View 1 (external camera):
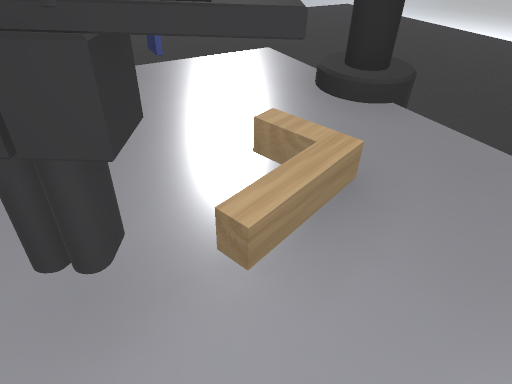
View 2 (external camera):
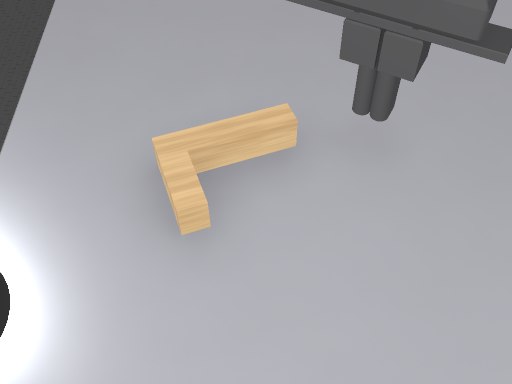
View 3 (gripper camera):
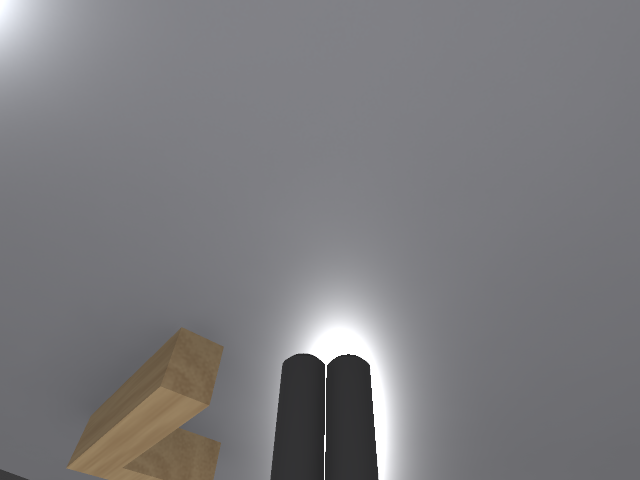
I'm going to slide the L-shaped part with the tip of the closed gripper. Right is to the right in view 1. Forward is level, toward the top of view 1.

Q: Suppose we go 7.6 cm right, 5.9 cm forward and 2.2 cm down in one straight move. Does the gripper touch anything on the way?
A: Yes.
